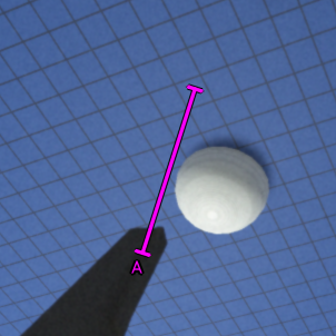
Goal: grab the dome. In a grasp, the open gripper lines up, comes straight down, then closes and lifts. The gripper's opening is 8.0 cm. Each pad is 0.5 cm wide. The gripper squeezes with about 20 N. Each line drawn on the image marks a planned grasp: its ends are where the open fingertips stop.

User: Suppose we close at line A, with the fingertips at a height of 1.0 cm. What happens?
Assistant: The fingers miss it, and close on air.
